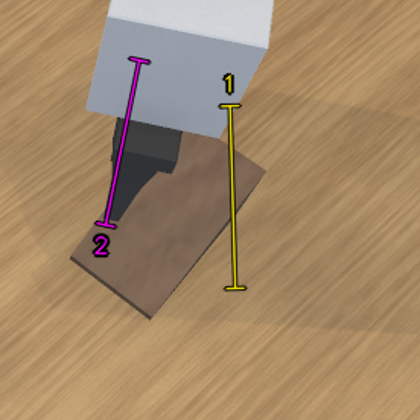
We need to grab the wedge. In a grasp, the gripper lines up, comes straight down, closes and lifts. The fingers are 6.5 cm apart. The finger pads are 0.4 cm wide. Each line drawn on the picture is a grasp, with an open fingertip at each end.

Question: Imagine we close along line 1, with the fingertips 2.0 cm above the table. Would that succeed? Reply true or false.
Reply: false
